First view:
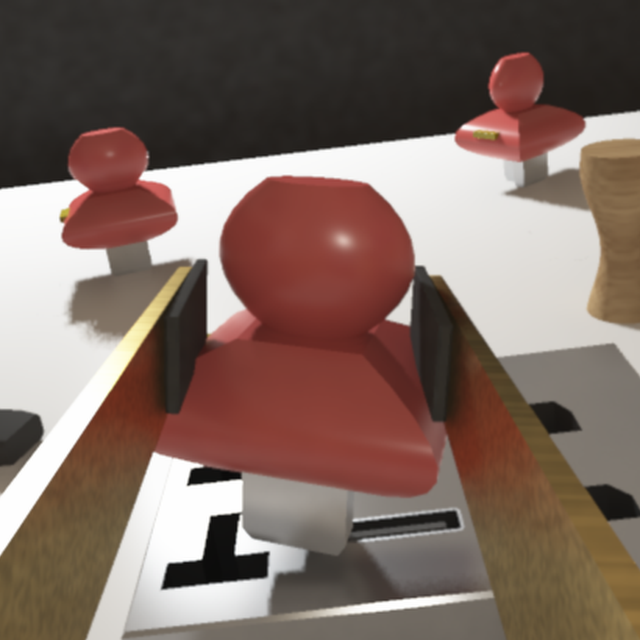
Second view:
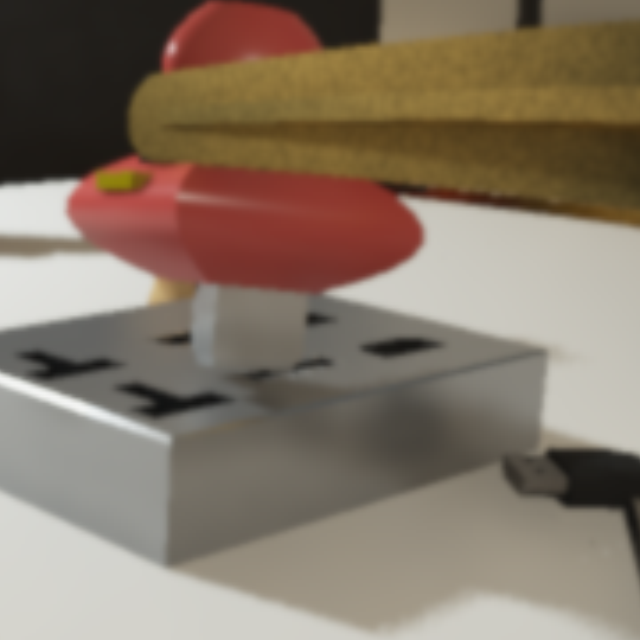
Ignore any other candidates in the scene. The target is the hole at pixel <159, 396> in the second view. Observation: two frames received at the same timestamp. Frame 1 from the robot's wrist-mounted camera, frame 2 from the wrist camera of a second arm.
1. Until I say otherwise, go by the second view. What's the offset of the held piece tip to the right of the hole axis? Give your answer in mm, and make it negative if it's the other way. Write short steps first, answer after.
Lower end at (229, 364), hole at (159, 396)
Gap along the axis ≈ 3.2 mm
Pushed straight in, it lands at (228, 382)
Its miss has a component of 68.7 px right
Scale that way ≈ 5.65 px/mm
Offset = 68.7 / 5.65 = 12.2 mm
Final answer: 12.2
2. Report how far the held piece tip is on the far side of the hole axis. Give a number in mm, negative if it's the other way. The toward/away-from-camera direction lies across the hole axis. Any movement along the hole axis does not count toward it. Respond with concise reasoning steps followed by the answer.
The second view: lower end at (229, 364), hole at (159, 396)
The first view: lower end at (305, 522), hole at (219, 546)
Let g be the gap along the axis, d the offset away from the second view's camera, and s the offset to the right in the second view
s ≈ 12.2 mm
In the second view it looks 6.1 mm out along the axis: 0.96 g + 0.27 d - 0.01 s = 6.1
In the first view it looks 16.3 mm across the axis (right is positive): 0.85 d + 0.53 s = 16.3
Solving: g = 3.2 mm, d = 11.6 mm
Final answer: 11.6
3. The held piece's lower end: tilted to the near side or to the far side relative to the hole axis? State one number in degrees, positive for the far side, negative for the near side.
-11
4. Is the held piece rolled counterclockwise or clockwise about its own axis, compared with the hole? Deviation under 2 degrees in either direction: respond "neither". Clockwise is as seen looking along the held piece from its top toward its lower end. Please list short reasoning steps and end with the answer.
Across its lower end, its midline runs from (191, 362) to (266, 367)
Matched to the hole, that would run from (197, 363) to (259, 365)
So it's rolled about 15° clockwise
Final answer: Clockwise
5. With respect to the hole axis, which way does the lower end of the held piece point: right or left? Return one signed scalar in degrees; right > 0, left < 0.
-3
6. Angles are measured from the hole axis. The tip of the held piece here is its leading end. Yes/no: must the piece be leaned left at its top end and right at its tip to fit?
yes
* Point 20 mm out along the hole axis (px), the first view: (200, 456)
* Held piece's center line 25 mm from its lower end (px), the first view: (310, 398)
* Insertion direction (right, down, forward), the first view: [0.14, 0.94, 0.32]
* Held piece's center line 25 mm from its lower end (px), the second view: (240, 225)
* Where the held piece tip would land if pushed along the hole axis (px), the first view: (308, 536)
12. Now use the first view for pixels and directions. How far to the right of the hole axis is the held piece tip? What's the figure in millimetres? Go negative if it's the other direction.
16.5
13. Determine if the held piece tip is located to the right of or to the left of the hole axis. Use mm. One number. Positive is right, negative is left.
16.5
